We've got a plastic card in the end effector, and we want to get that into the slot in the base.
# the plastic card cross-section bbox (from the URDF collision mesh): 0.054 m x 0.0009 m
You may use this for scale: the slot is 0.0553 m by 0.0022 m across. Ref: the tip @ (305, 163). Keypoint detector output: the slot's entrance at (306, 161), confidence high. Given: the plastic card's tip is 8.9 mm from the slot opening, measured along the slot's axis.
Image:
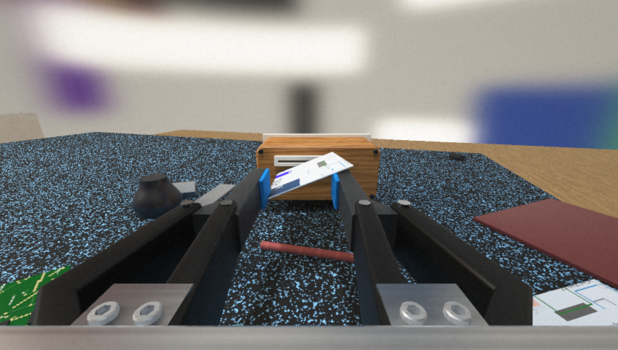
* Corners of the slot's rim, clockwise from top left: (277, 160), (335, 160), (335, 162), (278, 162)
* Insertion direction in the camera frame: [0.00, -0.31, 0.95]
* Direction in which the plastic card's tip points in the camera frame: [-0.04, -0.18, 0.98]
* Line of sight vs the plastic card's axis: 8°
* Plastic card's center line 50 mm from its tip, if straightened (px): (303, 181)
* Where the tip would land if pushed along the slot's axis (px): (305, 160)
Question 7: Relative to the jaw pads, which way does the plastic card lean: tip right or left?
Left
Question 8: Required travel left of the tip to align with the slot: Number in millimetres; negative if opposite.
-1.3
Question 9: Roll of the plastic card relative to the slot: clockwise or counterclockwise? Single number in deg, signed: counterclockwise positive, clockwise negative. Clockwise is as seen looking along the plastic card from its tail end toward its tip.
21
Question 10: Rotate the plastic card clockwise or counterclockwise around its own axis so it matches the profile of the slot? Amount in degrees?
Clockwise, 21°
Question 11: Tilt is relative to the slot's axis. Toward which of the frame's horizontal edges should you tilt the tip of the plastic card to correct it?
Toward the top edge
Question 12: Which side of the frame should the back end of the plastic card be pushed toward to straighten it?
Left
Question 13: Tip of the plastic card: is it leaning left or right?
Left.
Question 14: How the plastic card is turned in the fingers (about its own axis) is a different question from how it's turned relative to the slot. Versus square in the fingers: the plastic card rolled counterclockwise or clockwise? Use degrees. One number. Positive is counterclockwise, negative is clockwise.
21
